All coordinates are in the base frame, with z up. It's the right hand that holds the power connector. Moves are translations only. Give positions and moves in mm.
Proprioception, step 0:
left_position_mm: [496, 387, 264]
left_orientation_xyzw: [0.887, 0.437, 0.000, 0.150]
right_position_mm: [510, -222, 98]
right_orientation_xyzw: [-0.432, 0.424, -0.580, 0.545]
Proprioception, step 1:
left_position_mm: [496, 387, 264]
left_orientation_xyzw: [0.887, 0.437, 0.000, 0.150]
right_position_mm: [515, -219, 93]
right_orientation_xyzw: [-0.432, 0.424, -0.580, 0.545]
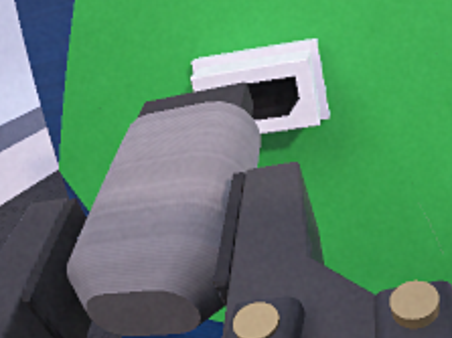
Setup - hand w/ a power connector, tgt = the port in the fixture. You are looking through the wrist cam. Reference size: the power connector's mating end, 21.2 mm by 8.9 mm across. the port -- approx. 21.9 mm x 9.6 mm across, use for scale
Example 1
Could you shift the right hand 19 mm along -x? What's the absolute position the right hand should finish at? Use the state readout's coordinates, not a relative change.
[496, -219, 93]
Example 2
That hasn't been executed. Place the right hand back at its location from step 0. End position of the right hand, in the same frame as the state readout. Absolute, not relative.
[510, -222, 98]
